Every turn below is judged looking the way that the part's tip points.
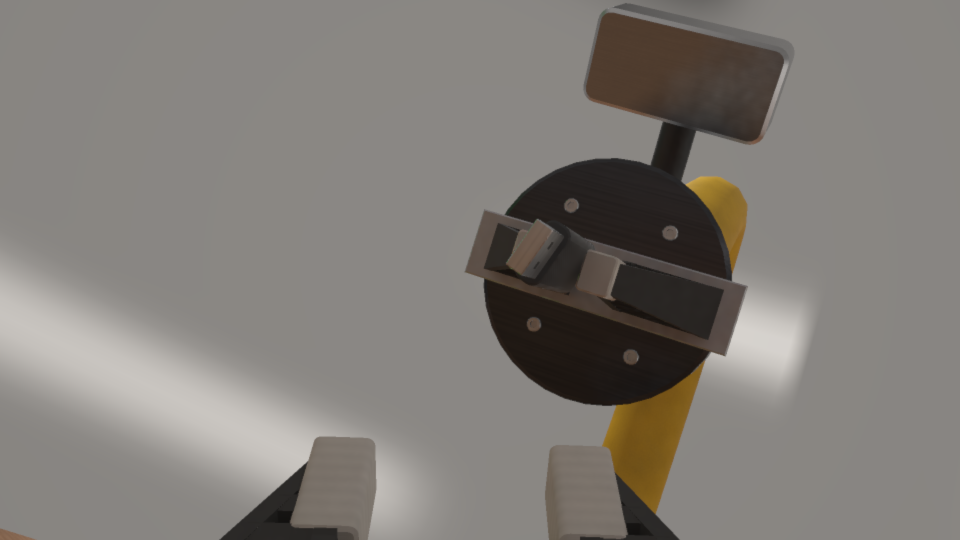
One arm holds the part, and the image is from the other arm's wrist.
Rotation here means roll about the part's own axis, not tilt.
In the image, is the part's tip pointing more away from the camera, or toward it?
Toward
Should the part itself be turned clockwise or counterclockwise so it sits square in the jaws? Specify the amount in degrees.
Clockwise, 18 degrees
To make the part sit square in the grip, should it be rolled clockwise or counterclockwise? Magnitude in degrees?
Clockwise, 18 degrees
